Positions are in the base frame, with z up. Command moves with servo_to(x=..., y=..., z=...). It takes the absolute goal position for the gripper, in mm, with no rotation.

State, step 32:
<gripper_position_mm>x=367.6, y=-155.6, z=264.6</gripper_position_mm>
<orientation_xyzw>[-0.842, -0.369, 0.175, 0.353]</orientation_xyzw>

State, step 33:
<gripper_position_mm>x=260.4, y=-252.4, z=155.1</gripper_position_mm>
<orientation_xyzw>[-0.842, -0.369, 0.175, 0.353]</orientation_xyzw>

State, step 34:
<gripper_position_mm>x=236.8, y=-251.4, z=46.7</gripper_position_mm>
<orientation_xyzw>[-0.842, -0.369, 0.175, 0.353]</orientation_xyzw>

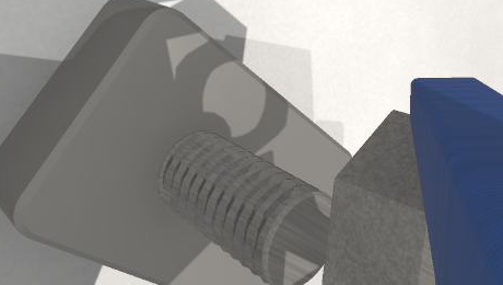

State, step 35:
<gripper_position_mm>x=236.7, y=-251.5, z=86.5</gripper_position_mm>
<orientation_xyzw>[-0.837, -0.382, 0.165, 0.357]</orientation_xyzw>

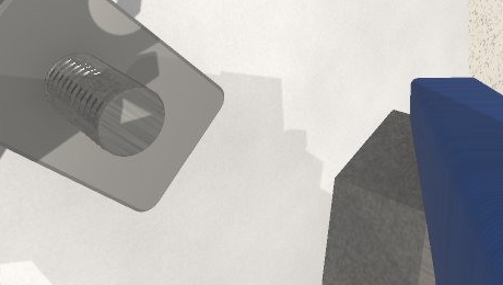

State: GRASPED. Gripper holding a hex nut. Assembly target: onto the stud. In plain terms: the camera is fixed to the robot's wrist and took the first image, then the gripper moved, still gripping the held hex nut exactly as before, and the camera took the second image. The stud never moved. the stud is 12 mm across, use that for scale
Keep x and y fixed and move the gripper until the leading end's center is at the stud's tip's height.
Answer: servo_to(x=236.7, y=-251.5, z=40.9)
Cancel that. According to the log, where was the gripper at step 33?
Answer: x=260.4, y=-252.4, z=155.1
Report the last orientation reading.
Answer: [-0.837, -0.382, 0.165, 0.357]
